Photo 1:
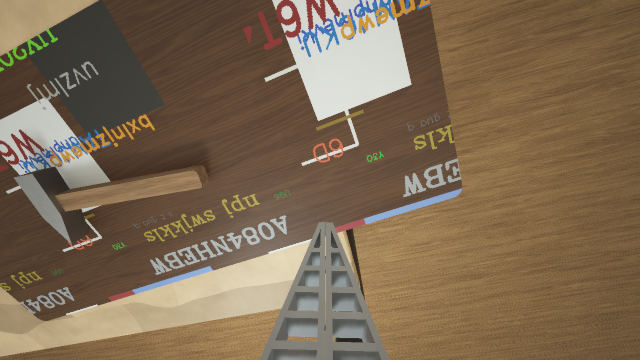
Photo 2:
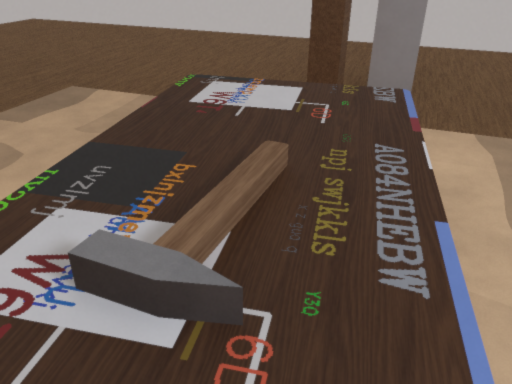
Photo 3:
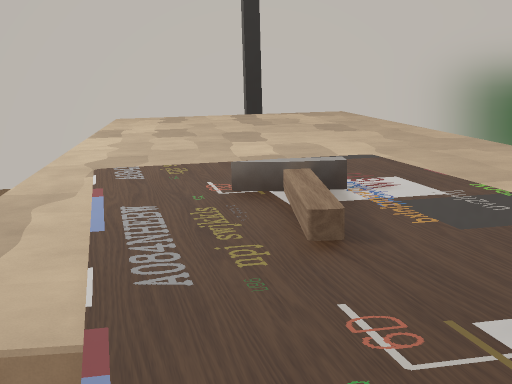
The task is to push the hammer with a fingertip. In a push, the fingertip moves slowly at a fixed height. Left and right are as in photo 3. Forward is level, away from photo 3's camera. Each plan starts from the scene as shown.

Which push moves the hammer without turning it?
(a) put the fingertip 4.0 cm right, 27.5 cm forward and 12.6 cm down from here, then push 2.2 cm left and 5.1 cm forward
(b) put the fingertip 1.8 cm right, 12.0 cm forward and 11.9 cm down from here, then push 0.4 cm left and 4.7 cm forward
(b)

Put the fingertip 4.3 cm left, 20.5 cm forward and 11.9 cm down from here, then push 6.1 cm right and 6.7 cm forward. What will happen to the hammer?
It slides, and turns counterclockwise by about 35° (seen from above).

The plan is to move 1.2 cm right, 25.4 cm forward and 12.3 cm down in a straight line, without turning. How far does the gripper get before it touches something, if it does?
About 26.3 cm

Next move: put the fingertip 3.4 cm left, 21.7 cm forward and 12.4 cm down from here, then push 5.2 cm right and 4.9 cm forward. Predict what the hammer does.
It slides, and turns counterclockwise by about 30° (seen from above).

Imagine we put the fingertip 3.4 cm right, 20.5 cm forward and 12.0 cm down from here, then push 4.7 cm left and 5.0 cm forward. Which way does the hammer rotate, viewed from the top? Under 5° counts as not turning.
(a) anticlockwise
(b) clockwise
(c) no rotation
b

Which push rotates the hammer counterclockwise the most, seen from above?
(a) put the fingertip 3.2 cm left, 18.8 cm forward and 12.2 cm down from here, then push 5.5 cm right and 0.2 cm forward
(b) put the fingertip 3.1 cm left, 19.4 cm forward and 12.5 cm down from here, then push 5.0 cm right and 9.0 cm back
(a)

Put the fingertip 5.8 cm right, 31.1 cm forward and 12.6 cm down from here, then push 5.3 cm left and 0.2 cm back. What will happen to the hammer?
It slides along with almost no turn.

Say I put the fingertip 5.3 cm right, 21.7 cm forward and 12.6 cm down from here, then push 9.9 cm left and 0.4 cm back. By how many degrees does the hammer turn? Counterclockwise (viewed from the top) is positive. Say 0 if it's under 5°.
-35

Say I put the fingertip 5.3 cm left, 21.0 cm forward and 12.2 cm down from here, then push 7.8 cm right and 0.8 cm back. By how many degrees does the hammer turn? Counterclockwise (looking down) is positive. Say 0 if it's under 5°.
19

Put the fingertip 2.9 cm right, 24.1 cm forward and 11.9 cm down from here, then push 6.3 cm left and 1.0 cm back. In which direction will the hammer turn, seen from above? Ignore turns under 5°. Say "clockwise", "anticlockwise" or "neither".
clockwise

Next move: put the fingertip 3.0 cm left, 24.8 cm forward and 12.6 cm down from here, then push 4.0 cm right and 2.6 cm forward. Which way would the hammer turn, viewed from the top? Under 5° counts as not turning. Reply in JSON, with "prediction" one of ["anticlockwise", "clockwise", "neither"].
{"prediction": "anticlockwise"}

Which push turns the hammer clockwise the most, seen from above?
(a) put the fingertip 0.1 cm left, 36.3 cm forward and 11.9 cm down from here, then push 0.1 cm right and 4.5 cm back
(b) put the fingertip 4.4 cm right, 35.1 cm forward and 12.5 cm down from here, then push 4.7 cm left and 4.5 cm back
(b)
